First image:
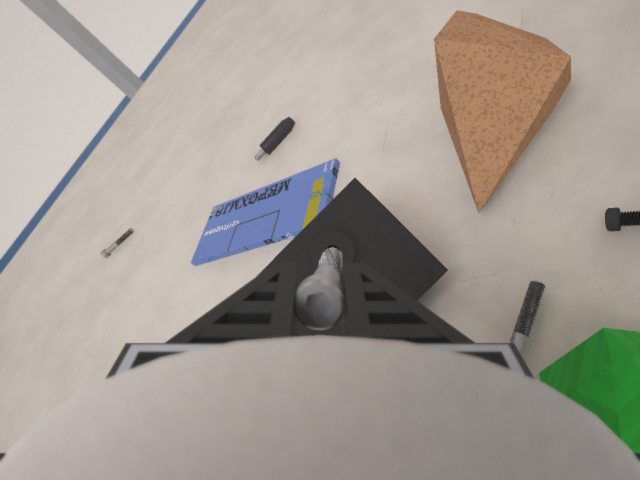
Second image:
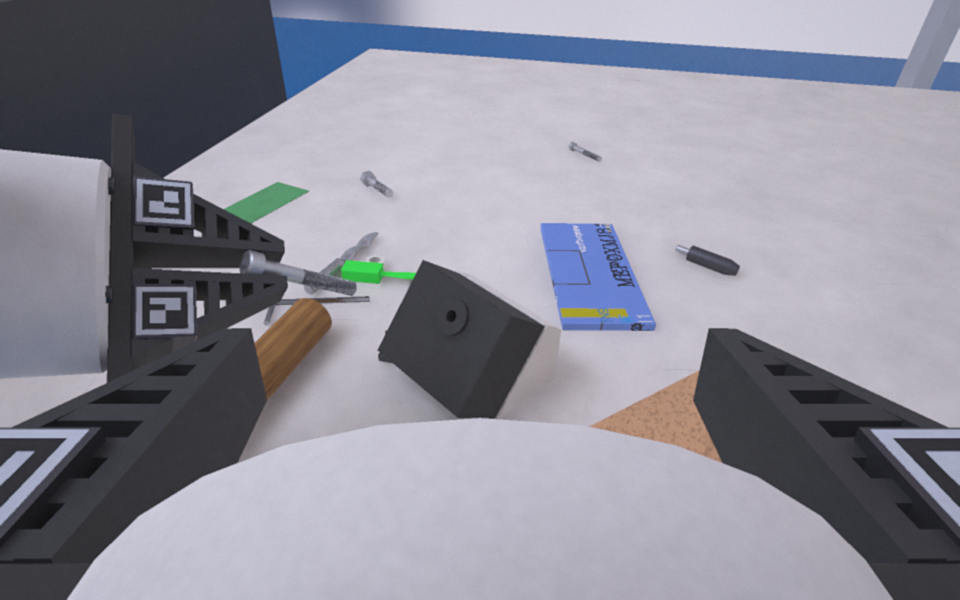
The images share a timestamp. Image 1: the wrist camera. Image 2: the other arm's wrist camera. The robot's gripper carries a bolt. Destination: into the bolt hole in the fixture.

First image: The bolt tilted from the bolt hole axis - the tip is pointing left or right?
right

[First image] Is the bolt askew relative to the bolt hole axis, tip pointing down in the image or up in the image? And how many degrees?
8° up

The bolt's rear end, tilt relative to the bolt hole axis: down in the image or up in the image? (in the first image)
down

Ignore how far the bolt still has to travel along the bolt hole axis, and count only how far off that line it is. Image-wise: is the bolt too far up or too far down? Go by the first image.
Too far up

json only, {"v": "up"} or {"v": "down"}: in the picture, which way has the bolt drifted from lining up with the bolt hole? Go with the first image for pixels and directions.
{"v": "up"}
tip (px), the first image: [332, 257]
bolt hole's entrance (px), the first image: [332, 252]
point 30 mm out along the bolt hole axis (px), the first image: [332, 256]
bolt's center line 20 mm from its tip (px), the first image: [327, 274]
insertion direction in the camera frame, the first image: [0.03, -0.02, 1.00]
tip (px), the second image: [353, 288]
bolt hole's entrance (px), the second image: [451, 316]
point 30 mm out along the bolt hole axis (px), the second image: [411, 305]
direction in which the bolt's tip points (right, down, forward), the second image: [0.67, 0.19, 0.72]
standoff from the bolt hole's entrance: 67 mm
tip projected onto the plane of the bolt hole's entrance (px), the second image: [453, 315]
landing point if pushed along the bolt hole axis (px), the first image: [332, 249]

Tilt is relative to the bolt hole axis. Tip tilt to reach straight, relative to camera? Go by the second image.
8° away from the camera.

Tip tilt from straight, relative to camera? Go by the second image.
8° toward the camera.

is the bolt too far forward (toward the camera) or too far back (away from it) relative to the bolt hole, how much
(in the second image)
too far forward, 1 mm
